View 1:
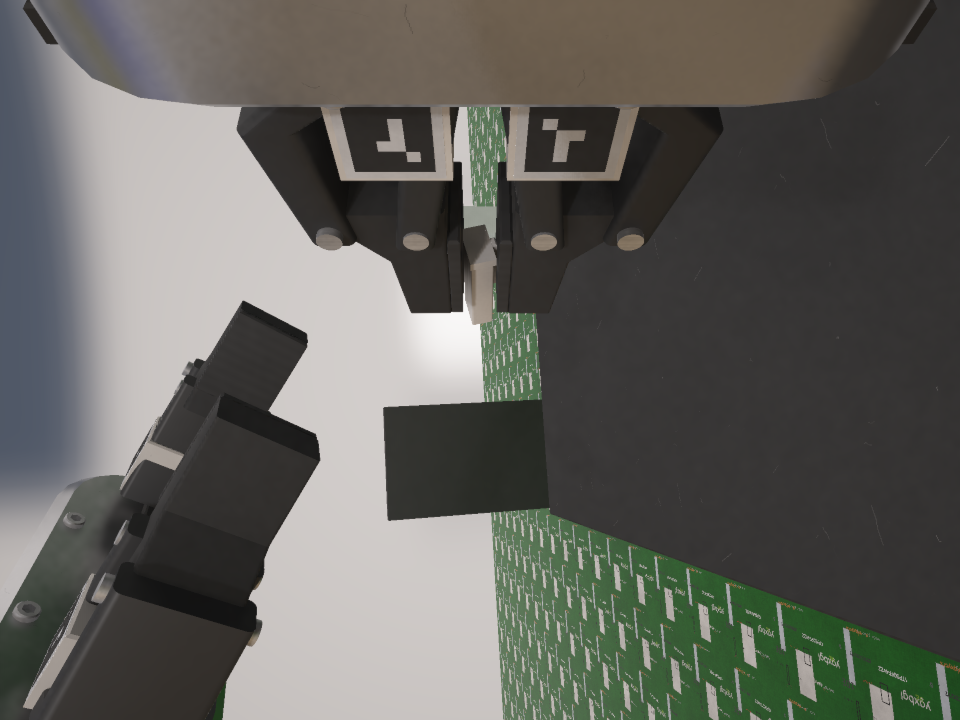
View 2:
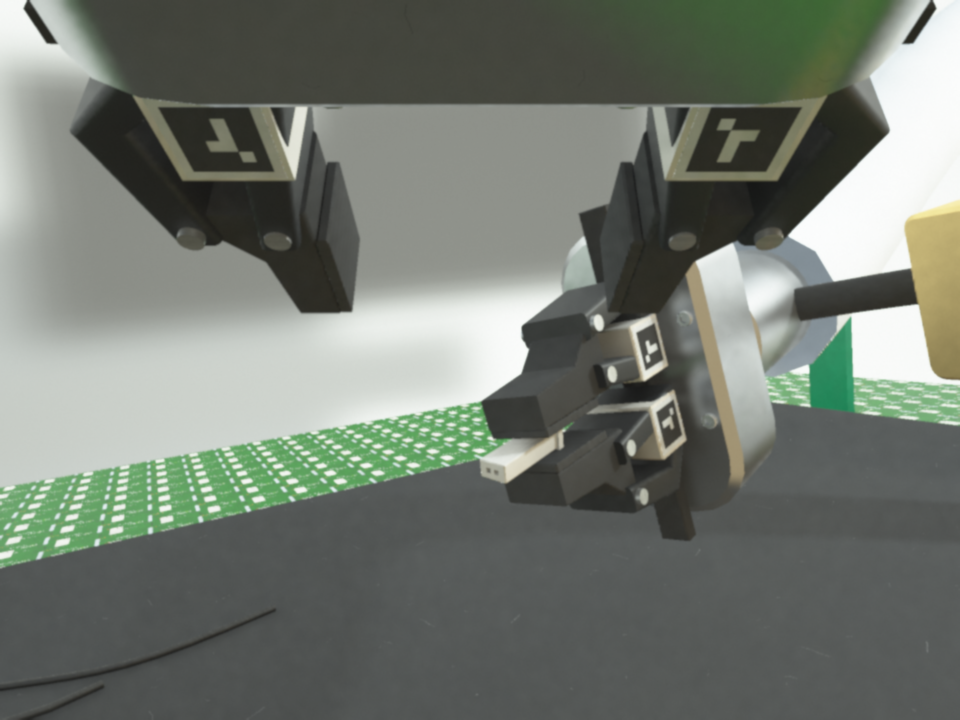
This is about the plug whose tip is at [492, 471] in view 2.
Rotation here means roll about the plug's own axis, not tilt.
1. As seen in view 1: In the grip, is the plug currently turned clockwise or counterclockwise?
counterclockwise
